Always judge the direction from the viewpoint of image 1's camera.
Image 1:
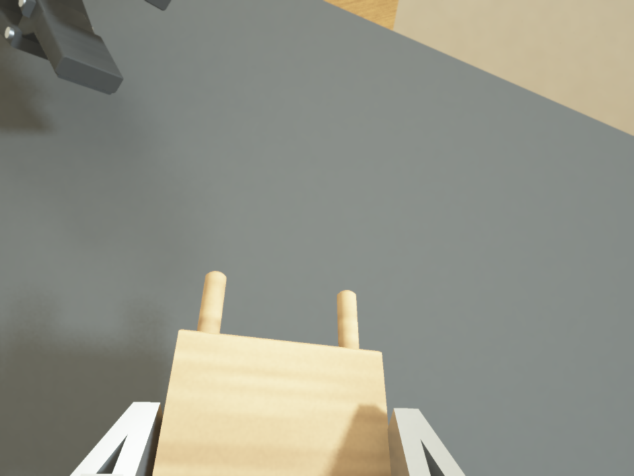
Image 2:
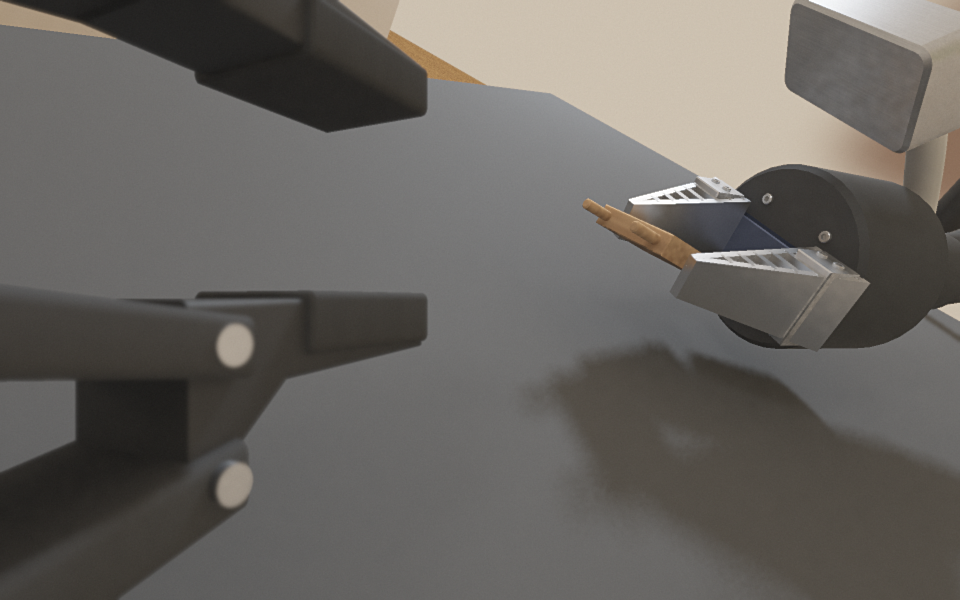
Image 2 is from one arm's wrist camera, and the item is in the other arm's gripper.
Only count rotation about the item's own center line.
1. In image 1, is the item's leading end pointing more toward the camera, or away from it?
away
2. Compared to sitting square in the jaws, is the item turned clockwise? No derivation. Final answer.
yes
